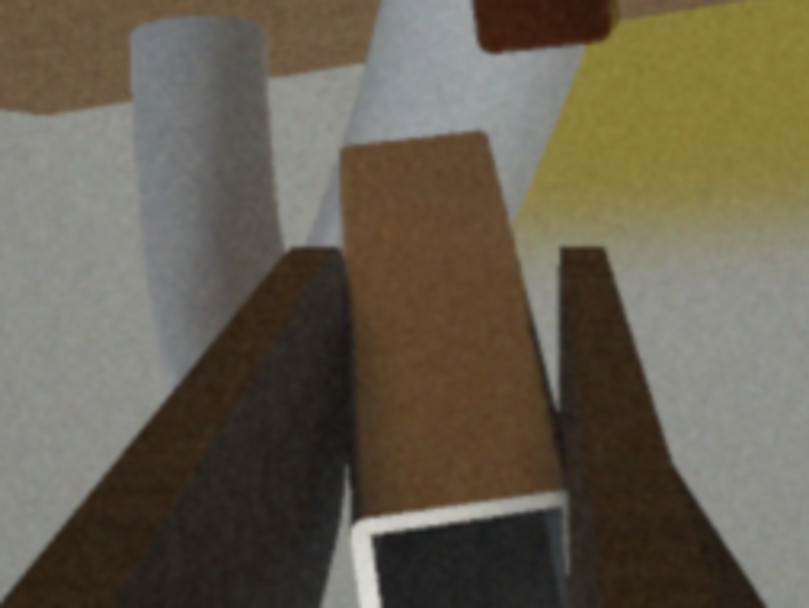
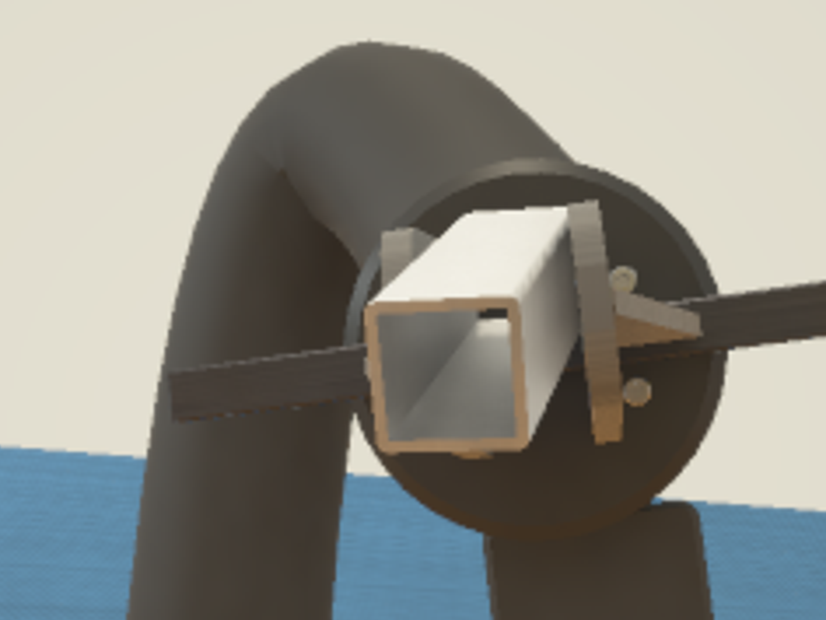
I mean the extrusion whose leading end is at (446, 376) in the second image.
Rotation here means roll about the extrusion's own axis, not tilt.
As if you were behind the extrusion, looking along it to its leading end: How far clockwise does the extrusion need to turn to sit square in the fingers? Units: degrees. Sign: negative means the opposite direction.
4

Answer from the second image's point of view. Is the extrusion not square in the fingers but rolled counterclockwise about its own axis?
no

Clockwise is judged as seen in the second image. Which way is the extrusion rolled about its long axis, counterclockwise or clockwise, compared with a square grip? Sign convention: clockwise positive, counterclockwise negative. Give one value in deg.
4

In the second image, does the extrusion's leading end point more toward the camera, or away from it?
toward
